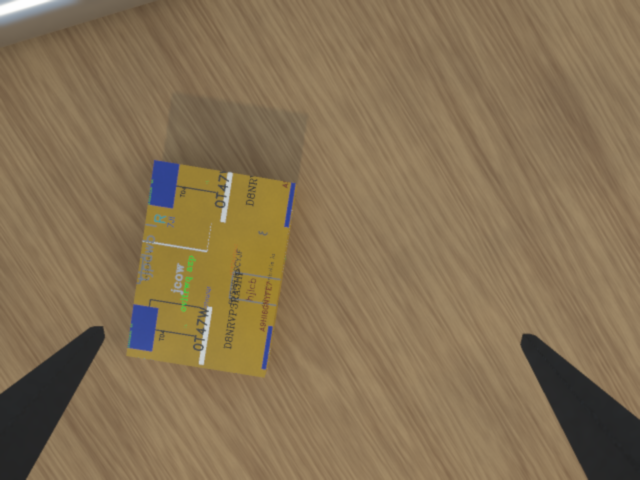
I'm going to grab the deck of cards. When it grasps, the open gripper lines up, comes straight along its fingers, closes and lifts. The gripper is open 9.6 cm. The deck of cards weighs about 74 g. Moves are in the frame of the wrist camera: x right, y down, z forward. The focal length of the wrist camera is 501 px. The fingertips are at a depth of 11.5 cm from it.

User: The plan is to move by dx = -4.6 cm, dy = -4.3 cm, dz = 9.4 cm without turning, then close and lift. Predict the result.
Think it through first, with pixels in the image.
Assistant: Open fingertips: (90, 186) and (321, 190)
Their height above the table: 2.4 cm
Way in: clear.
Between the pads: nothing. They close 0.7 cm short of it.
Answer: The fingers miss it, and close on air.

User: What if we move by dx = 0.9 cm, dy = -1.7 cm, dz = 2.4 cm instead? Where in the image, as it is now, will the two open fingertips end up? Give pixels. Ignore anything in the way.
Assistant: (175, 255) and (519, 261)

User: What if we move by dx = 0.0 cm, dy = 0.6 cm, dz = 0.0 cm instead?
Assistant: (104, 357) and (521, 364)

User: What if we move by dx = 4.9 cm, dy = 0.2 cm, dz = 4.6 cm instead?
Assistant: (317, 312) and (614, 317)

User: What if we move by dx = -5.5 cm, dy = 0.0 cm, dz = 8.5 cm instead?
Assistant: (57, 292) and (298, 297)

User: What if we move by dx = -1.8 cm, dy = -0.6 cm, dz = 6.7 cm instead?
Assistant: (133, 281) and (397, 286)

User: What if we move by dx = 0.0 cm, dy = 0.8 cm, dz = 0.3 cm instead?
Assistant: (109, 364) and (516, 371)
